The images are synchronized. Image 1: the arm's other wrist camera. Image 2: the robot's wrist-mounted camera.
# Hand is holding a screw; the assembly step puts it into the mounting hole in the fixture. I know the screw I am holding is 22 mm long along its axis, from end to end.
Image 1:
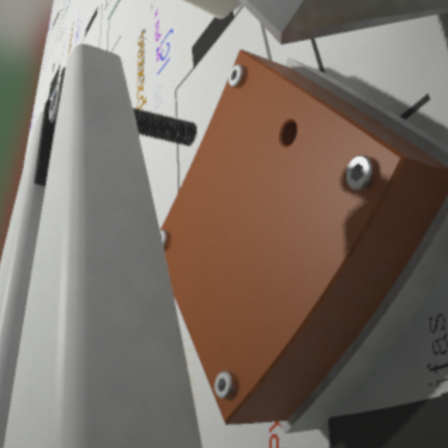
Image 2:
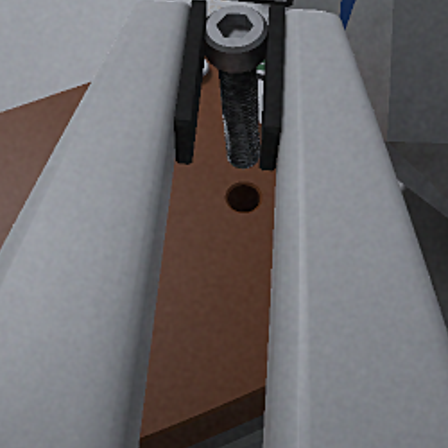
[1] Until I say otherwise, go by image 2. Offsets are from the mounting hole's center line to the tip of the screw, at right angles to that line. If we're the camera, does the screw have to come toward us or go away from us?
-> away from us
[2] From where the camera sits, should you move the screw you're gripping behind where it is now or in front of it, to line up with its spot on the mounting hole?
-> Behind
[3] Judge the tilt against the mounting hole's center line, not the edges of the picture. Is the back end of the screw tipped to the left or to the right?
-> left
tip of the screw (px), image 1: (191, 134)
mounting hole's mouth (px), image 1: (288, 132)
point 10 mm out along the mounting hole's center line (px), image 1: (244, 119)
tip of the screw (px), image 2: (243, 155)
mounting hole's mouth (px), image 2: (243, 197)
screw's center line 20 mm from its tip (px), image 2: (235, 40)
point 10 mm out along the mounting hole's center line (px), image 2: (245, 160)
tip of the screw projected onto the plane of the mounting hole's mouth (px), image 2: (241, 237)
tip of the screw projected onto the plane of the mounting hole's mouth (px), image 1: (295, 162)
